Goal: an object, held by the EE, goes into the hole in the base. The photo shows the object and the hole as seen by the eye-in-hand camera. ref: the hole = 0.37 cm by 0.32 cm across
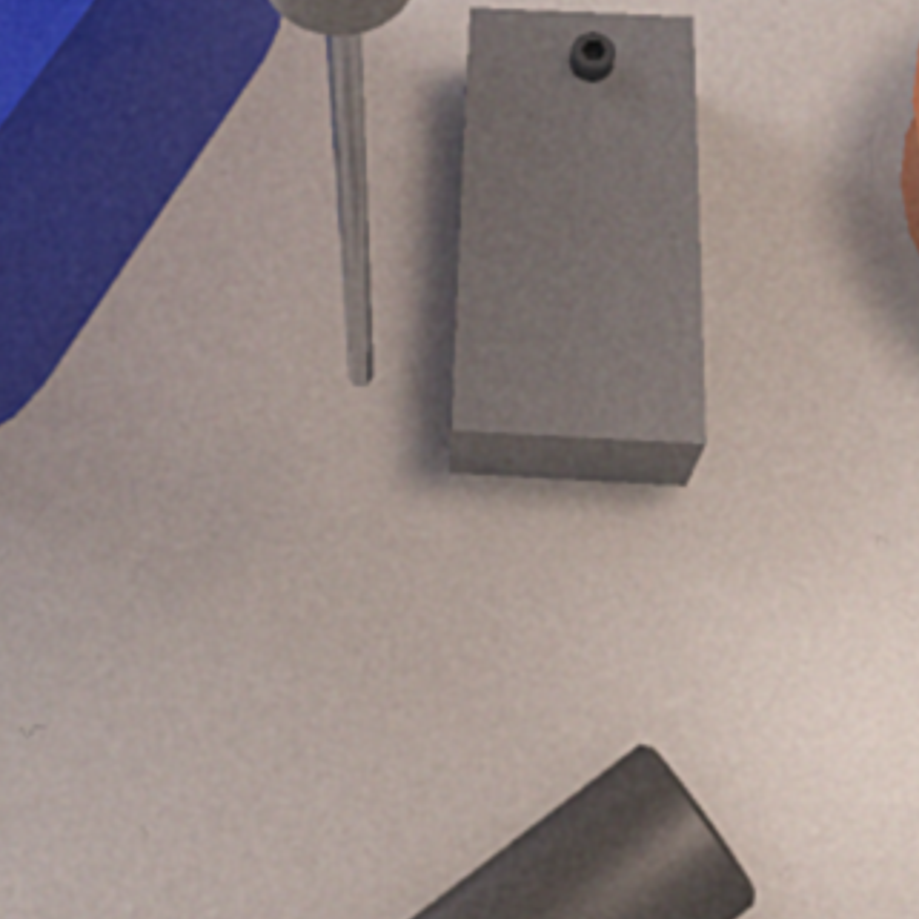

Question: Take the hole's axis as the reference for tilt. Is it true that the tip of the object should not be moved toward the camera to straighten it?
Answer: Yes

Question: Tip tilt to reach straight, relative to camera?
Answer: 4° away from the camera.

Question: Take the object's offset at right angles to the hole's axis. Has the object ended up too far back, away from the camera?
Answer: No

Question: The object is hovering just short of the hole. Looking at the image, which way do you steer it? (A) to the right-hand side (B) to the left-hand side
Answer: A
